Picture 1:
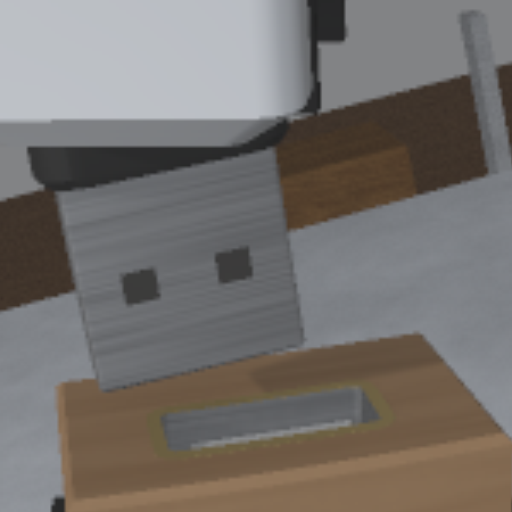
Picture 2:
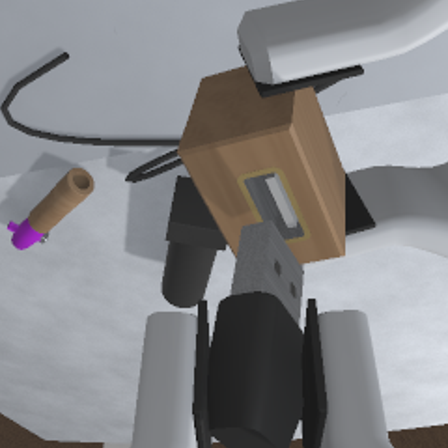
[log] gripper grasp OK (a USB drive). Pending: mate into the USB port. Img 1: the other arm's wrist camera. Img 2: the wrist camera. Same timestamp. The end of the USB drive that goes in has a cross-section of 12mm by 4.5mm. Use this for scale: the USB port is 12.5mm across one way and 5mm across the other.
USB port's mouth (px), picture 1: (269, 418)
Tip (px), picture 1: (197, 357)
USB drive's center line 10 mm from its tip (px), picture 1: (166, 192)
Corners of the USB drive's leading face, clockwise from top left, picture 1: (92, 367), (286, 321), (307, 346), (101, 395)
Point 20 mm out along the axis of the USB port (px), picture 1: (245, 81)
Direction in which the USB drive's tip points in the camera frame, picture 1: [0.16, 0.95, 0.27]
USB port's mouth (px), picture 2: (275, 208)
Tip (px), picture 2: (274, 248)
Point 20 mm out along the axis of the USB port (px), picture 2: (260, 322)
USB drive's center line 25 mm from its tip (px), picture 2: (252, 413)
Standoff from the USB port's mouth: 4.0 mm
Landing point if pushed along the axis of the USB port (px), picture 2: (276, 228)
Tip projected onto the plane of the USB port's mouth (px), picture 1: (203, 419)

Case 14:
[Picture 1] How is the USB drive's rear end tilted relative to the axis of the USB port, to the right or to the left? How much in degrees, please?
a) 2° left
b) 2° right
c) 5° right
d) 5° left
d

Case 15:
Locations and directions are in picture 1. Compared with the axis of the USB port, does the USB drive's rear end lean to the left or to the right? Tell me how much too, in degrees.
Left, 5°

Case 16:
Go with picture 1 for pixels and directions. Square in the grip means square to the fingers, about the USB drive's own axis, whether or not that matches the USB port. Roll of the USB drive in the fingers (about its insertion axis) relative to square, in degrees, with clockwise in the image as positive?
-25°

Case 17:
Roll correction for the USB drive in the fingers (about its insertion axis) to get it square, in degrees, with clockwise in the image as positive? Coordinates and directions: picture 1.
25°

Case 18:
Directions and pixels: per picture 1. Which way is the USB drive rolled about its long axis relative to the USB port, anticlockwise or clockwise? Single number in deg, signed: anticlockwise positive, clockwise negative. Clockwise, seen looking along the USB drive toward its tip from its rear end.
3

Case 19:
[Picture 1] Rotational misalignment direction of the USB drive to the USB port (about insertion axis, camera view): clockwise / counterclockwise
counterclockwise

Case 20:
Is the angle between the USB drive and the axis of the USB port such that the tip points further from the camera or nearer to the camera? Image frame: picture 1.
Nearer

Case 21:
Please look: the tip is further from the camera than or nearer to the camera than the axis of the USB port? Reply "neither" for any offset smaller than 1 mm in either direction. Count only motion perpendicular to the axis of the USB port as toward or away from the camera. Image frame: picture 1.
neither
